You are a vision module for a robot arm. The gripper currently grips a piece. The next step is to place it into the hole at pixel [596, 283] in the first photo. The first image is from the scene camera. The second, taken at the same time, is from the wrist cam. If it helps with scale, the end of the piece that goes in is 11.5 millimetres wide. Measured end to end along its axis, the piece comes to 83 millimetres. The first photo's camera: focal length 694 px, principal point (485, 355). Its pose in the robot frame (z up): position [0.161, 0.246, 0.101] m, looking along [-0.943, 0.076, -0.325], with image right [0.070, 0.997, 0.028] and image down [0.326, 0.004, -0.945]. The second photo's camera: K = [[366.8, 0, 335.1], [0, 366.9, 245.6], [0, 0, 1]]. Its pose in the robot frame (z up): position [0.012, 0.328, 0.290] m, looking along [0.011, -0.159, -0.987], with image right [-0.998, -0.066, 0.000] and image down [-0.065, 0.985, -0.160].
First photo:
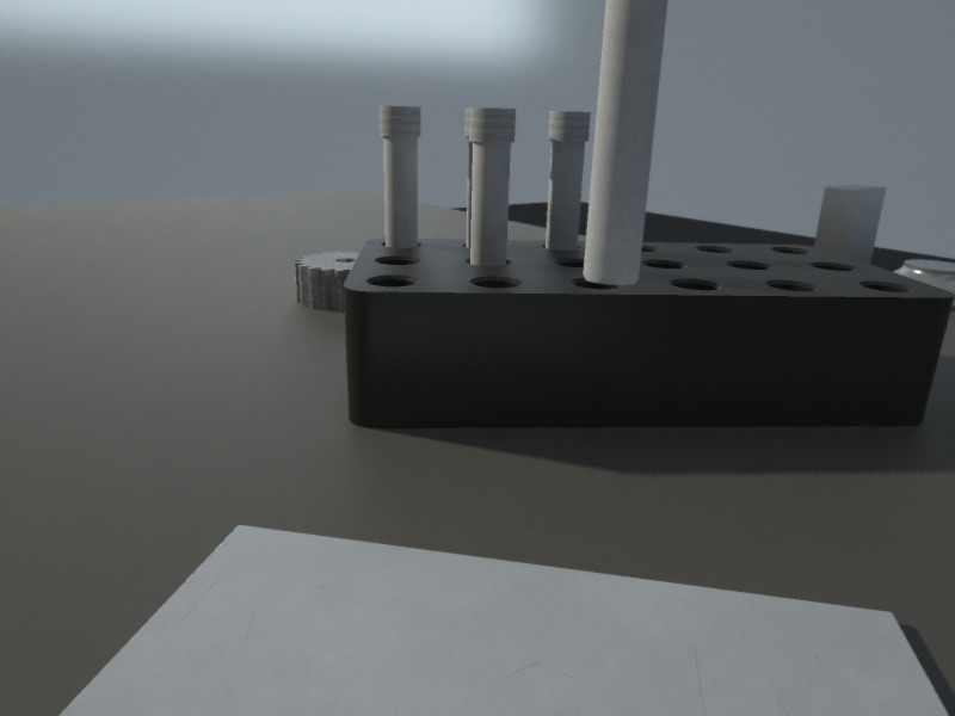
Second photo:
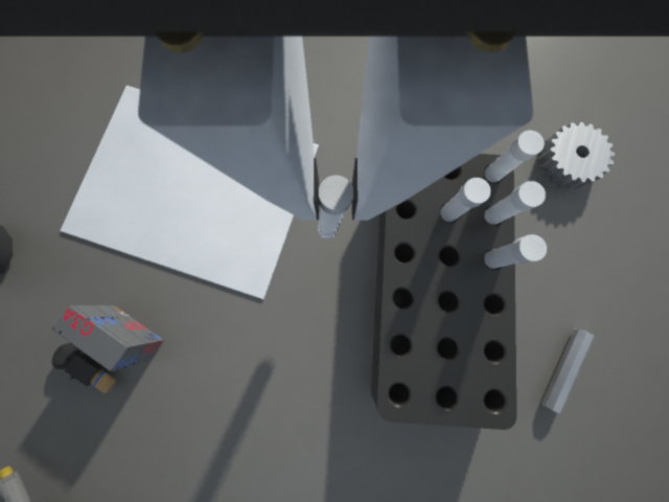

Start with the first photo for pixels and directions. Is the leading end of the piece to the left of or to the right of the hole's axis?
right
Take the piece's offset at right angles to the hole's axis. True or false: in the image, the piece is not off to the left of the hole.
True
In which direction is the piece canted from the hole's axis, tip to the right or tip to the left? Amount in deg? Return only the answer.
0 degrees
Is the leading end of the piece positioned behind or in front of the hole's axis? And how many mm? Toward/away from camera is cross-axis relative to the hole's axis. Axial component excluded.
in front, 50.7 mm
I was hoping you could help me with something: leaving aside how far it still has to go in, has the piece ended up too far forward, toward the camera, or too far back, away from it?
forward
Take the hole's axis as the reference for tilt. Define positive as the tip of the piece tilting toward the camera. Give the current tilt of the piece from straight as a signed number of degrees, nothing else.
4
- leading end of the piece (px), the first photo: (610, 280)
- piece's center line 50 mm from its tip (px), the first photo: (634, 22)
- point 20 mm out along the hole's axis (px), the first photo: (602, 212)
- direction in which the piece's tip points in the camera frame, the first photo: [-0.05, 0.96, 0.26]
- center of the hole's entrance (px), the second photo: (404, 253)
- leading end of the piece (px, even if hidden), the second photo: (327, 230)
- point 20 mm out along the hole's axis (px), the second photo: (410, 248)
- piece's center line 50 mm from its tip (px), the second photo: (331, 211)
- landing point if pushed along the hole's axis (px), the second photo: (327, 233)
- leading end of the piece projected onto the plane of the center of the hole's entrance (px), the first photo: (605, 335)
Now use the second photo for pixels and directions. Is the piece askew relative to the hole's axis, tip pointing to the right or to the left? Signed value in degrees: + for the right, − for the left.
-4
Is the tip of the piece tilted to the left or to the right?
The tip is tilted to the left.
